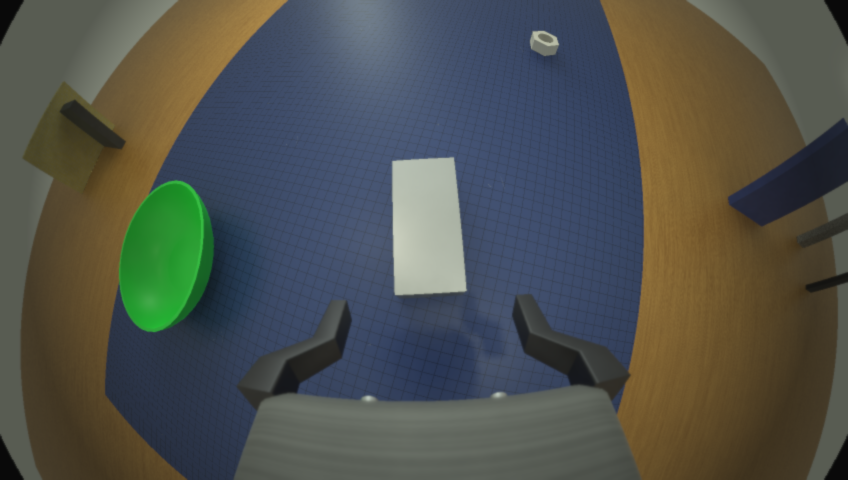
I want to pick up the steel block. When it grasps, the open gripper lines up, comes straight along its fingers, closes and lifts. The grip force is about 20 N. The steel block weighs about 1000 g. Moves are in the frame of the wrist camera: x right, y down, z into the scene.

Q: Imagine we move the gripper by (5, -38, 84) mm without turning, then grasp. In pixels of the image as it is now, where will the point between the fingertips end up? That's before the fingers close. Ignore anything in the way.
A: (435, 231)

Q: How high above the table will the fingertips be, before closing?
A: 14 mm

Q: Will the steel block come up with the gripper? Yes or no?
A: Yes
